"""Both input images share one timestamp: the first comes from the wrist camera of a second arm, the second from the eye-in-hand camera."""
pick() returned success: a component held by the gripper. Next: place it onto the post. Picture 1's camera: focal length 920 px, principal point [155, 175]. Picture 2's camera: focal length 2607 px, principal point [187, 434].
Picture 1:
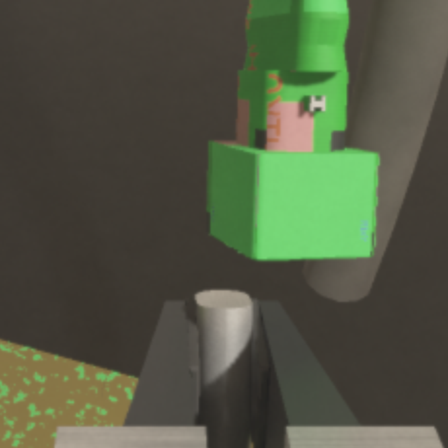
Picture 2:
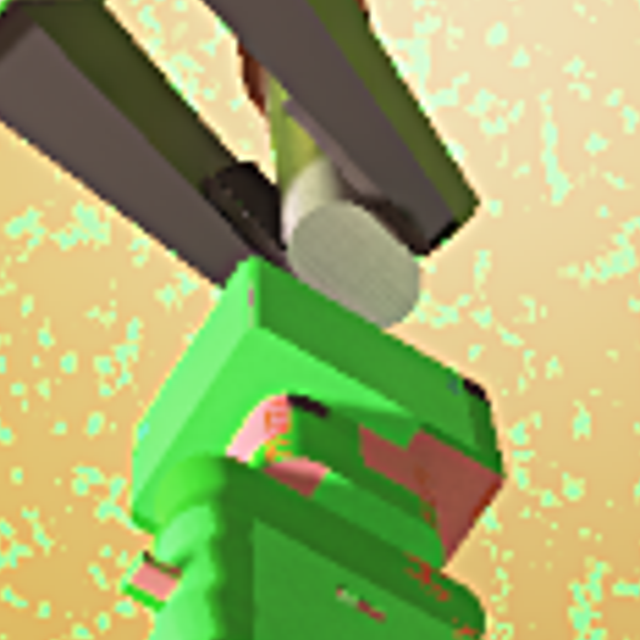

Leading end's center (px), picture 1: [285, 243]
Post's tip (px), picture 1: [223, 299]
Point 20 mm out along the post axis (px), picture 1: [224, 169]
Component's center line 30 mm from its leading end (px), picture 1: [292, 51]
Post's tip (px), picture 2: [355, 267]
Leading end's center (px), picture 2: [311, 415]
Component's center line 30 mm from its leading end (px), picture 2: [323, 584]
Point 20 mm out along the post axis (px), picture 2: [375, 360]
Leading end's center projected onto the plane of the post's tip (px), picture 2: [305, 377]
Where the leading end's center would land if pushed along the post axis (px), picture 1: [284, 293]

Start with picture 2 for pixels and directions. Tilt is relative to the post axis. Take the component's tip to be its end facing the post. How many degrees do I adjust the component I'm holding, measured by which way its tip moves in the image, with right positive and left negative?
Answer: -2°

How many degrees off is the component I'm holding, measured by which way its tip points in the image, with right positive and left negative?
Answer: 2°

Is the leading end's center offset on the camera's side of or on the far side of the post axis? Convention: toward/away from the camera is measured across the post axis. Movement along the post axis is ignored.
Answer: Far side

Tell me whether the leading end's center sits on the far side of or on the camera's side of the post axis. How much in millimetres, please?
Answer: Far side, 9 mm

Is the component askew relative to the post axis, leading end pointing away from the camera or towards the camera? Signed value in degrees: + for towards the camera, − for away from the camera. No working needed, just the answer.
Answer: -1

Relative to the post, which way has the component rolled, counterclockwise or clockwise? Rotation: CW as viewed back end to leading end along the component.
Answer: Counterclockwise

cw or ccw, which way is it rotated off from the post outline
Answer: ccw

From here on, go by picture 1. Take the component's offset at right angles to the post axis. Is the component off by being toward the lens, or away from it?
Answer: Away from the lens, 5 mm.

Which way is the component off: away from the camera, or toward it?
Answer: away
